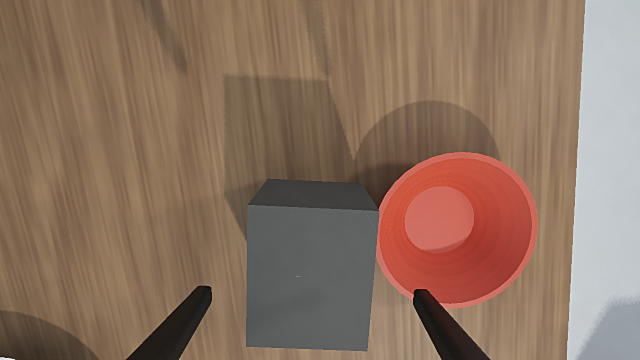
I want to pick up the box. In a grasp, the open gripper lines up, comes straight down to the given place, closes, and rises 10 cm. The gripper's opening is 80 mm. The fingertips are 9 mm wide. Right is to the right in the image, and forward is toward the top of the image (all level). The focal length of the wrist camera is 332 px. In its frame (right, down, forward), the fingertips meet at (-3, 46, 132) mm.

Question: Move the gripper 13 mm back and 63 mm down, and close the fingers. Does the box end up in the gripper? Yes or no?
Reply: Yes
